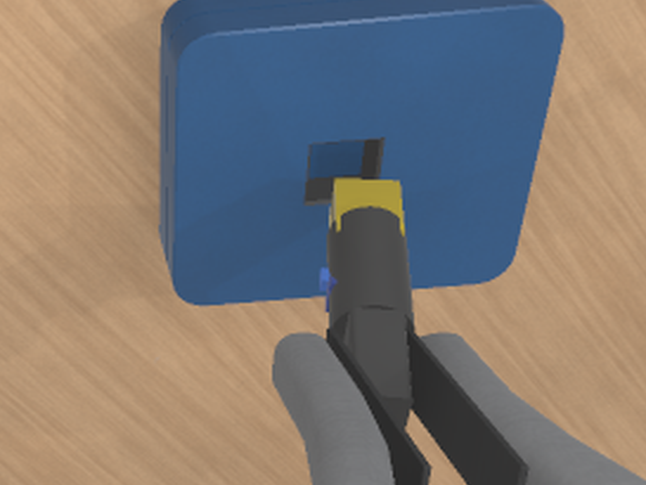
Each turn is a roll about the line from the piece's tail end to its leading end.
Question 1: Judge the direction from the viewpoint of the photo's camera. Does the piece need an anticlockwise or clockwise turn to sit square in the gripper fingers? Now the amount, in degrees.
8° clockwise

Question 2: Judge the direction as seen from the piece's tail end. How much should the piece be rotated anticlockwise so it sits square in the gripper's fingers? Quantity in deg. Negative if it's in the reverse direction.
-8
